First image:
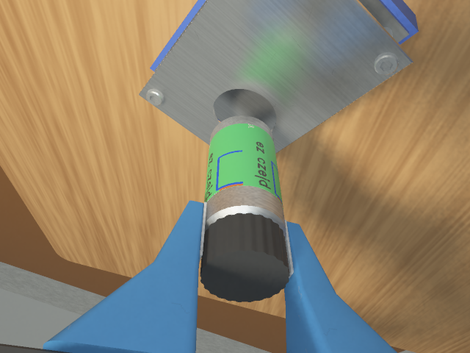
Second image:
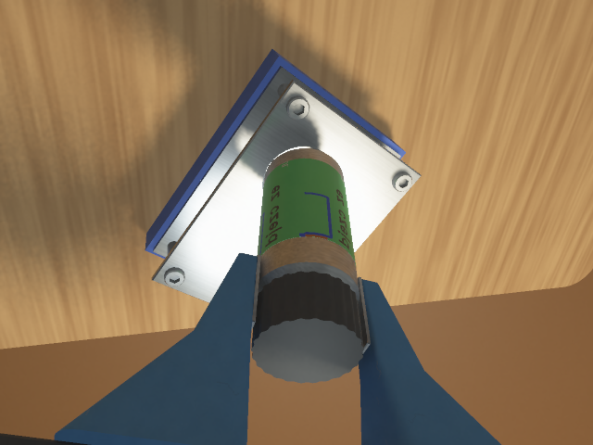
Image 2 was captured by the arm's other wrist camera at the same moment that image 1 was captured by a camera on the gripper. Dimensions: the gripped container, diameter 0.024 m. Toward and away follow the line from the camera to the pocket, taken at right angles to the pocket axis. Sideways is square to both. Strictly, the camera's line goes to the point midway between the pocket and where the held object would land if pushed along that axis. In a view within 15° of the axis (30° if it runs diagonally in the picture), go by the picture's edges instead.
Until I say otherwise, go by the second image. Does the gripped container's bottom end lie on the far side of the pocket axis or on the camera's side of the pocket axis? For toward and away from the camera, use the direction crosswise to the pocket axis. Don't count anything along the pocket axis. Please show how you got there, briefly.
The second image: leading end at (303, 178), pocket at (300, 182)
The first image: leading end at (241, 139), pocket at (244, 116)
Let g be the gap along the axis, d the offset away from the second image's camera, and s the offset to the right in the second image
s ≈ 1.6 mm
In the second image it looks -0.7 mm out along the axis: 0.5 g + 0.87 d - 0.01 s = -0.7
In the first image it looks 8.7 mm out along the axis: 0.66 g - 0.58 d + 0.47 s = 8.7
Solving: g = 7.5 mm, d = -5.1 mm
Final answer: Camera's side
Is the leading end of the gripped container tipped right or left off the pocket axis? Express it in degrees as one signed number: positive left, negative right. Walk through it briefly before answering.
Leading end at (303, 178)
50 mm back along its center line: (306, 310)
If it were straight, that would be at (360, 280)
The difference has a component of 62.6 px left
At about 4.6 px/mm, that's 62.6 / 4.6 = 13.6 mm
Its back end leans asin(13.6 / 50) = 16° that way, so its leading end points right
Final answer: -16
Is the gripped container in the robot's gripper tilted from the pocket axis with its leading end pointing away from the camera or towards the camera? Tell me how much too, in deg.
Towards, 2°
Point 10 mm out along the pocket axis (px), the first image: (238, 133)
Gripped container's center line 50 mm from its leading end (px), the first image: (244, 243)
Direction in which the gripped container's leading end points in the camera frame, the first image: [0.00, -0.64, 0.77]
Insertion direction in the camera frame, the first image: [0.23, -0.73, 0.64]
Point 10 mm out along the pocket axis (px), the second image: (308, 197)
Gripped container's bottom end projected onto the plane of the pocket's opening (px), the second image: (298, 168)
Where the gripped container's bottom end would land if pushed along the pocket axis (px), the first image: (245, 126)
